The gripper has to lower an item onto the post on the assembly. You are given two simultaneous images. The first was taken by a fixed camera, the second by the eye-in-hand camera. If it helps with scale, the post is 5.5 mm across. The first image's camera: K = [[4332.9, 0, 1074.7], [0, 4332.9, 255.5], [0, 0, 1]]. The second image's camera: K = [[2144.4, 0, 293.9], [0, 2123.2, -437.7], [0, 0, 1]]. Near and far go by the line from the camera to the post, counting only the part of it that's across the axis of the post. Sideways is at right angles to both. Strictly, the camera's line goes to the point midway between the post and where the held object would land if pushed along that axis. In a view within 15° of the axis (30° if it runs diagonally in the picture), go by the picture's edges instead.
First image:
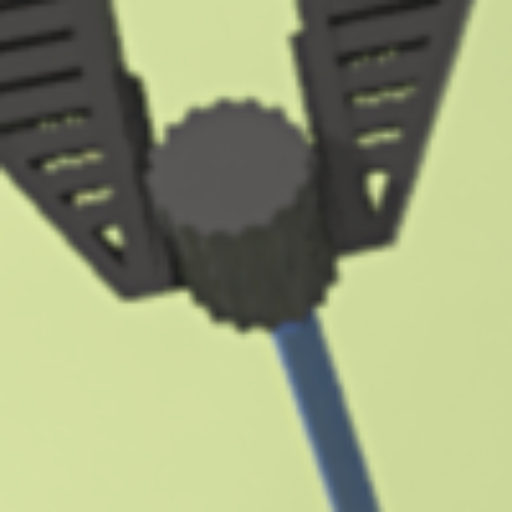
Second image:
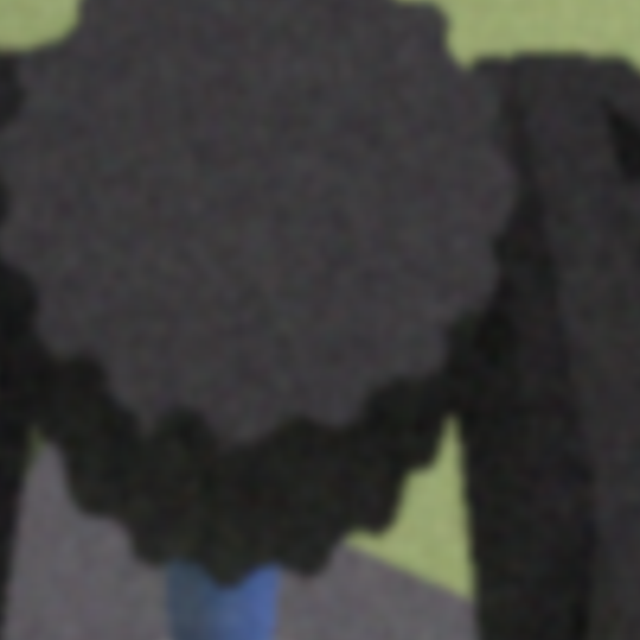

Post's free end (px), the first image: [289, 308]
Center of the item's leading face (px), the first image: [264, 266]
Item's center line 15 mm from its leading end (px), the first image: [237, 189]
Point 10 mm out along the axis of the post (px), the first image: [273, 259]
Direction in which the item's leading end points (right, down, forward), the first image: [0.02, 0.51, 0.86]
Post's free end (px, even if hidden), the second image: [221, 490]
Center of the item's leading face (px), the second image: [243, 360]
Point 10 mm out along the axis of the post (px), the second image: [220, 424]
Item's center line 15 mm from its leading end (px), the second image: [250, 220]
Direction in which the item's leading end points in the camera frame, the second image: [-0.03, 0.61, 0.79]
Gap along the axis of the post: 12.0 mm
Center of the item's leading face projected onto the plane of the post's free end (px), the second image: [241, 445]
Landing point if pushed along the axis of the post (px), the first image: [284, 324]

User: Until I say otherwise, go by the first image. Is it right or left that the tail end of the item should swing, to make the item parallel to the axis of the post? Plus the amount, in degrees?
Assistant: 0°

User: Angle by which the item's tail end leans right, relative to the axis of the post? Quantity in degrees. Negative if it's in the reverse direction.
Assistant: 0

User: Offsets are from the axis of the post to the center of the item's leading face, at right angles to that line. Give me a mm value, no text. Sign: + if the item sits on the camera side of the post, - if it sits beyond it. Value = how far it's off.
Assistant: 1.7

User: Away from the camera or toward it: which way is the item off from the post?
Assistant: toward
